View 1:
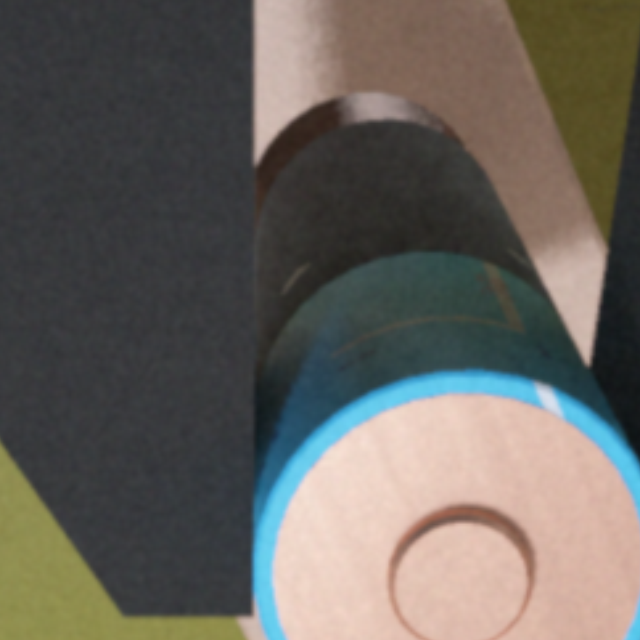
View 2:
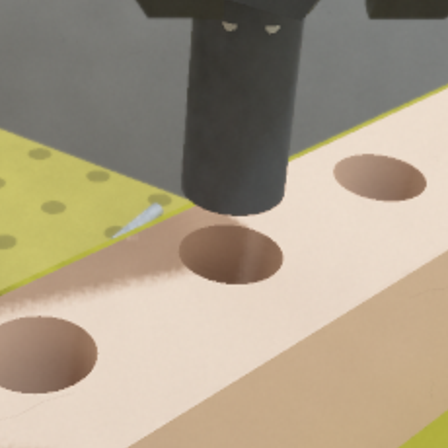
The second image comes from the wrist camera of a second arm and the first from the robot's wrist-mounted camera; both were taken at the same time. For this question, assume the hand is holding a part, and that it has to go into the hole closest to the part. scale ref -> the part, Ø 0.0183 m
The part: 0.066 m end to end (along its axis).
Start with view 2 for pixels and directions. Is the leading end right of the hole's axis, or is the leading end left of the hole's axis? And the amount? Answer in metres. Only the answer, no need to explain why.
0.0008 m left
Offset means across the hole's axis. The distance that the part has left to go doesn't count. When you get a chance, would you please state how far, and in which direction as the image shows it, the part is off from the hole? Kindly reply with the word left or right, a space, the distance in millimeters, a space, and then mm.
left 0.8 mm
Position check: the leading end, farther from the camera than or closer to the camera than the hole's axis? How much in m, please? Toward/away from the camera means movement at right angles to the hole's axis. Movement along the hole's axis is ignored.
0.0002 m farther
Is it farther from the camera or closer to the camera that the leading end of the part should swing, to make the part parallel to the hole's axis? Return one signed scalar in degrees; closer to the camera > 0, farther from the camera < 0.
0
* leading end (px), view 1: (380, 247)
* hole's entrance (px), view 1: (364, 218)
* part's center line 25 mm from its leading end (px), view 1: (401, 337)
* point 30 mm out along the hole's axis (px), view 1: (385, 314)
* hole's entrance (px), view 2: (230, 253)
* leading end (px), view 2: (232, 189)
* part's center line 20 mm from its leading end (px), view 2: (241, 87)
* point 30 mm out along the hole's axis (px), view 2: (244, 105)
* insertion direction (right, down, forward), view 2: [-0.06, 0.89, 0.45]
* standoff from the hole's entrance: 0.0132 m
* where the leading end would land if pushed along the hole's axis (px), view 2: (226, 252)
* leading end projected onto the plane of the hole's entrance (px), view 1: (371, 209)
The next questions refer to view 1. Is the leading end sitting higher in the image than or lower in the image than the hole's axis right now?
higher
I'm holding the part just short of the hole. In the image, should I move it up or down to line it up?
down
